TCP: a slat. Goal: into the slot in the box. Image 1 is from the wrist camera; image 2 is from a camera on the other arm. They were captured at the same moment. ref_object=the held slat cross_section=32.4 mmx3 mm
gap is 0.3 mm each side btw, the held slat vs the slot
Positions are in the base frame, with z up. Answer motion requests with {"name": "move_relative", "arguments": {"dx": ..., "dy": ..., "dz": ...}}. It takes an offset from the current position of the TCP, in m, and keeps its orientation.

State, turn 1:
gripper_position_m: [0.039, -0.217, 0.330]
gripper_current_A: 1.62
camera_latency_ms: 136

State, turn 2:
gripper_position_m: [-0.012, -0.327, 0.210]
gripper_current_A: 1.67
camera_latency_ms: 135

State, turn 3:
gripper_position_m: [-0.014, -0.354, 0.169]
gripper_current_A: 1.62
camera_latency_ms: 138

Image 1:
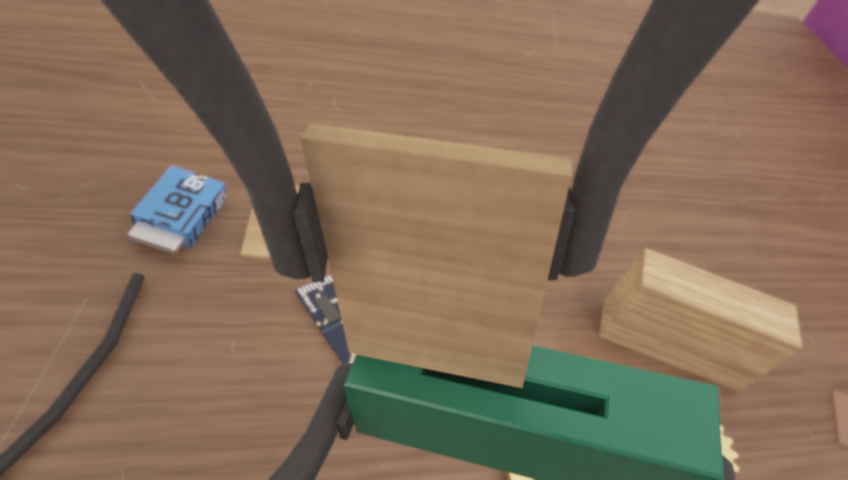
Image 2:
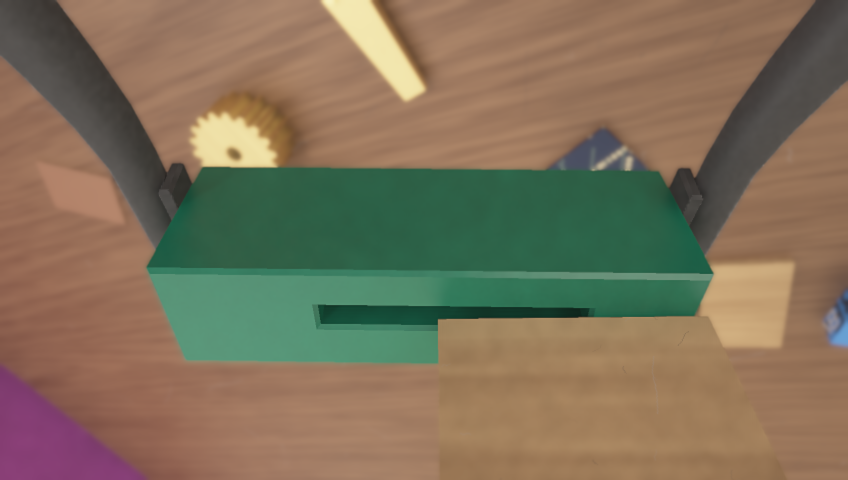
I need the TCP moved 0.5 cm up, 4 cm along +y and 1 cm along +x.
{"name": "move_relative", "arguments": {"dx": 0.010, "dy": 0.040, "dz": 0.005}}
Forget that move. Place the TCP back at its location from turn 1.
{"name": "move_relative", "arguments": {"dx": 0.053, "dy": 0.137, "dz": 0.161}}
